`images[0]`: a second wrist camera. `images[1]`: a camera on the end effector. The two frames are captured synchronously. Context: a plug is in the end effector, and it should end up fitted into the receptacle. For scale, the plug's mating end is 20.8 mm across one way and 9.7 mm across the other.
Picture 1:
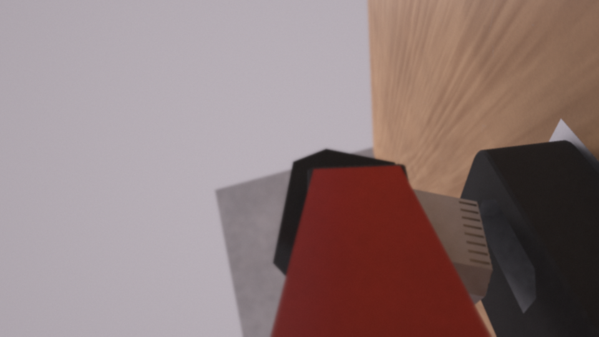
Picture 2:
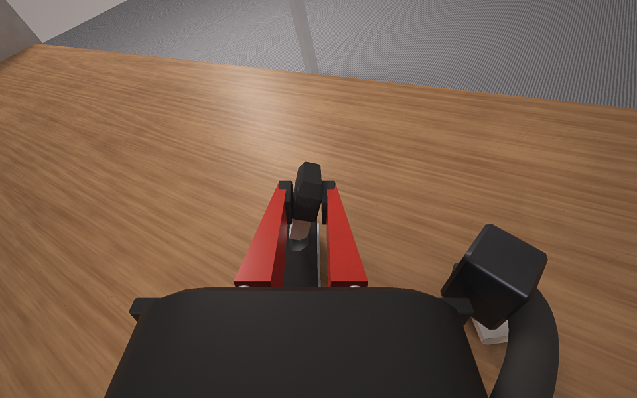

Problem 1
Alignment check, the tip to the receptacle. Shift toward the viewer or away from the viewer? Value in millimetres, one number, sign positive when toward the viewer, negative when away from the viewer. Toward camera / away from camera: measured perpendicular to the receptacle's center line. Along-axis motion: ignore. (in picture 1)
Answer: 1
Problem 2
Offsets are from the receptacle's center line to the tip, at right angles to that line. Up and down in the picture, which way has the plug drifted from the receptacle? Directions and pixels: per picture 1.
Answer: Up
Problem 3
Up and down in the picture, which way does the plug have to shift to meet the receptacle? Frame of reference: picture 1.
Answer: Down
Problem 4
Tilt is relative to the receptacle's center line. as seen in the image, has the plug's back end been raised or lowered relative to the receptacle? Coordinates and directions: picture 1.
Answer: it's been raised.
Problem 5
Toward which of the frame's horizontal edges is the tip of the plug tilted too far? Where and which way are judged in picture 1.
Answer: Toward the bottom edge
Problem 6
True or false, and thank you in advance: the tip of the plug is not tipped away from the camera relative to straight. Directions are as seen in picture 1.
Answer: False
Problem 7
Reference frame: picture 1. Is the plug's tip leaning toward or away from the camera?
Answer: It's leaning away from the camera.
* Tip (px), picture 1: [472, 247]
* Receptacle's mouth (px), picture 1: [505, 247]
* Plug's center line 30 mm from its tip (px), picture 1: [317, 216]
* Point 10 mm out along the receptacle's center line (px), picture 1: [452, 253]
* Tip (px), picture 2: [298, 227]
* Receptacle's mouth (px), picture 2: [299, 234]
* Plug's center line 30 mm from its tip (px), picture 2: [309, 183]
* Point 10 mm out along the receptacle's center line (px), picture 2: [298, 224]
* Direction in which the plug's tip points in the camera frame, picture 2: [-0.22, 0.79, 0.58]
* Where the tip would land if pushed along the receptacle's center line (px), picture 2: [298, 233]
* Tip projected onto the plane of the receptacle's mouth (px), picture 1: [502, 243]
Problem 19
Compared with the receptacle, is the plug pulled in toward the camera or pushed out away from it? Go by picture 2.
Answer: Pushed out
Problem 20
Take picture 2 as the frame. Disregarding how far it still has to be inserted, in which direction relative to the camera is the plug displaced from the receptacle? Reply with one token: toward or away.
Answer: away
